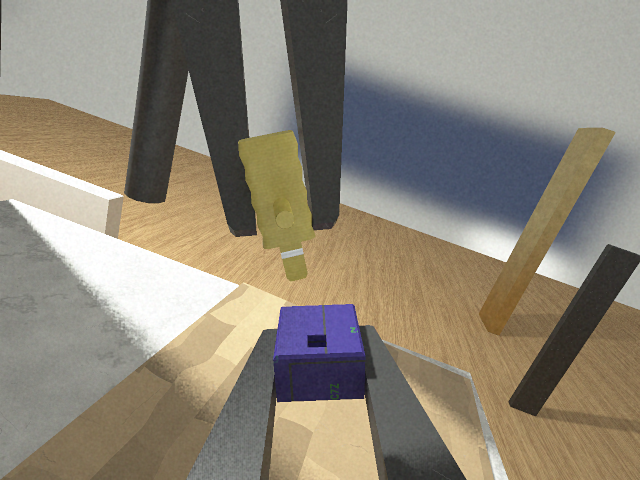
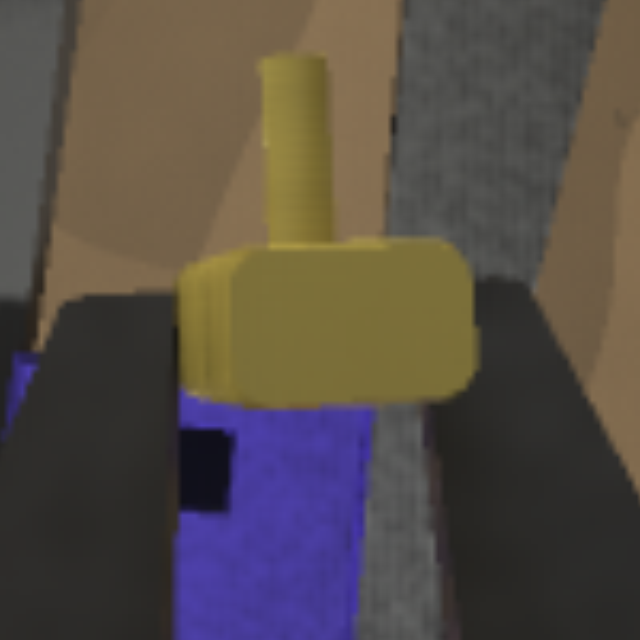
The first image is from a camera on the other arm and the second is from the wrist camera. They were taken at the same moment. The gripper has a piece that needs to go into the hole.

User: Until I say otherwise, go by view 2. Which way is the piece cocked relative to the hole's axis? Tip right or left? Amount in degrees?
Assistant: Left, 8.4 degrees
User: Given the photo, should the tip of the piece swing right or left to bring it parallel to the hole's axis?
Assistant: Right
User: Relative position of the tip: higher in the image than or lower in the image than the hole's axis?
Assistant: Higher
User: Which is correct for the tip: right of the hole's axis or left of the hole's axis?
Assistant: Right
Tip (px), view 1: (297, 276)
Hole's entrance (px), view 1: (317, 340)
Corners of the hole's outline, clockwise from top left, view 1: (307, 335), (326, 334), (326, 346), (307, 347)
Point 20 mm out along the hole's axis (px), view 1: (314, 279)
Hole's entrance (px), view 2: (191, 468)
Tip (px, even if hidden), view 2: (257, 327)
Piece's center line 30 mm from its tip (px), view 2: (343, 323)
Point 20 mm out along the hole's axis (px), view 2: (176, 482)
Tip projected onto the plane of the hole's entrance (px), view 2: (263, 333)
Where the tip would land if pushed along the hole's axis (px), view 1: (302, 363)
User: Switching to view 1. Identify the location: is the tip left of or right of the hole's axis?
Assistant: Left
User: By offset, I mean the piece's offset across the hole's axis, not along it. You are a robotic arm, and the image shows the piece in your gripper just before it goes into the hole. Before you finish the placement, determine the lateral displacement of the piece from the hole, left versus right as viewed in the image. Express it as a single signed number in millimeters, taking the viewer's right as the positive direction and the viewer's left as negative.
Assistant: -4 mm
